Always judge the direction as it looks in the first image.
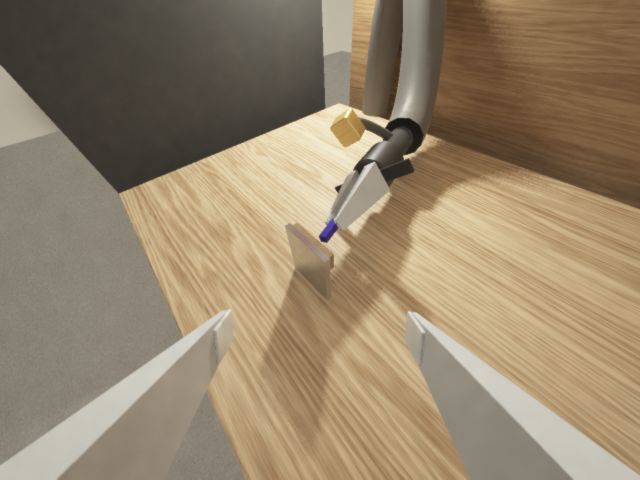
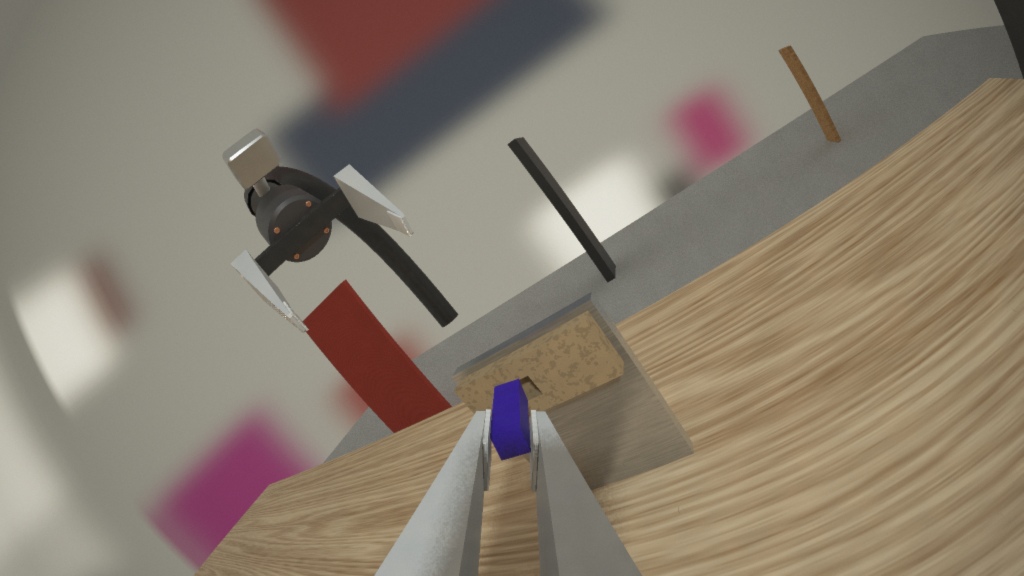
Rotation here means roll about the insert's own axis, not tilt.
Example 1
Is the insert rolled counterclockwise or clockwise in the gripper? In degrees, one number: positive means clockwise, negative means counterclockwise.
21
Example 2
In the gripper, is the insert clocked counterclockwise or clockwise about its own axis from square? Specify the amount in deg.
Clockwise, 21 degrees
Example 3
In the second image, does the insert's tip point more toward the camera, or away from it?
Away
